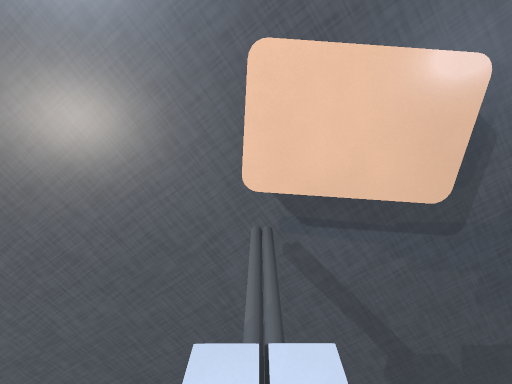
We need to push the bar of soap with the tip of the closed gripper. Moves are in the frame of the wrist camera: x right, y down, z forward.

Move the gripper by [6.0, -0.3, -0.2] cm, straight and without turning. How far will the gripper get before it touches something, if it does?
All the way

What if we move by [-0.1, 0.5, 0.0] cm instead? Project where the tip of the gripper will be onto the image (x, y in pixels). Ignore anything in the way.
[259, 243]

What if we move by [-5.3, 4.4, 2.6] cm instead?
[177, 295]

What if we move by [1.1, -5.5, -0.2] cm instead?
[283, 129]

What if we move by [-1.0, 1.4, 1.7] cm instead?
[245, 252]
